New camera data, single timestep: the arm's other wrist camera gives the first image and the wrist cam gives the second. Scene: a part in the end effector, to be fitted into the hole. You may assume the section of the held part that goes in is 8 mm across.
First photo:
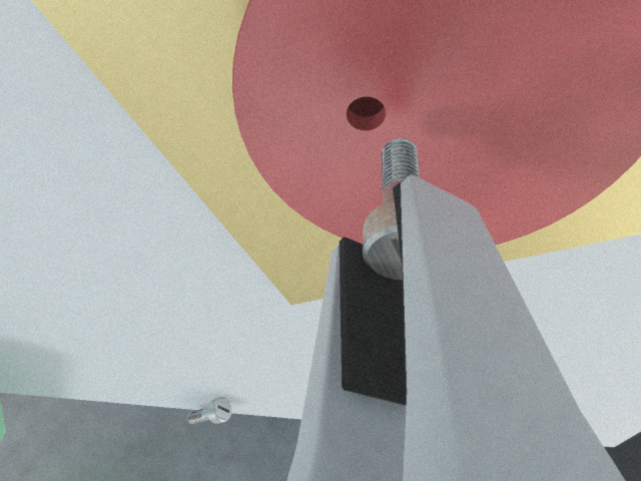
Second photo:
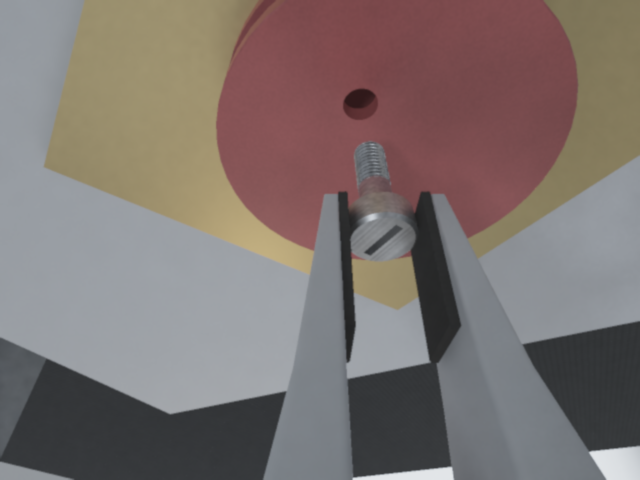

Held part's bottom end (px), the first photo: (399, 151)
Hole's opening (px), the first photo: (365, 114)
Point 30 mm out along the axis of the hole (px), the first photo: (365, 204)
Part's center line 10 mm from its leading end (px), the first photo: (400, 181)
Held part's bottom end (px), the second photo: (368, 153)
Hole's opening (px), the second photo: (360, 104)
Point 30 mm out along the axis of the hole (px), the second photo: (370, 179)
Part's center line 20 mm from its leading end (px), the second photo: (377, 205)
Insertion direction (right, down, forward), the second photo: [0.00, -0.75, 0.67]
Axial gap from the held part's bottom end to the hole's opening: 1.06 cm
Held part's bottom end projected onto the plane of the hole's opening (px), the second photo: (365, 129)
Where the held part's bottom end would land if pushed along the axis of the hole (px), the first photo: (397, 123)
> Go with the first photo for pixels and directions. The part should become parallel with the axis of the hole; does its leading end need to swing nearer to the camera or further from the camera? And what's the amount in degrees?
1° nearer
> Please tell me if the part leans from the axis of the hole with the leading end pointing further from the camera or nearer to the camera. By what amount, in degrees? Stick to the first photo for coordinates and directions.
1° further
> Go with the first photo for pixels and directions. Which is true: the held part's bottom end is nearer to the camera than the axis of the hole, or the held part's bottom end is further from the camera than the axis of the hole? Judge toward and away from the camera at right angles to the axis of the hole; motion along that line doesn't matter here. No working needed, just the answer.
Further
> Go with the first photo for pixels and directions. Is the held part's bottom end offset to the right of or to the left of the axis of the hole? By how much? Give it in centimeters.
0.72 cm right
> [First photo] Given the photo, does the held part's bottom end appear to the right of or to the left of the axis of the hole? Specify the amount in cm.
0.72 cm right
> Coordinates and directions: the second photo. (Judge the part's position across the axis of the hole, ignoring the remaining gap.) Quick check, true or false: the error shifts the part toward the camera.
False
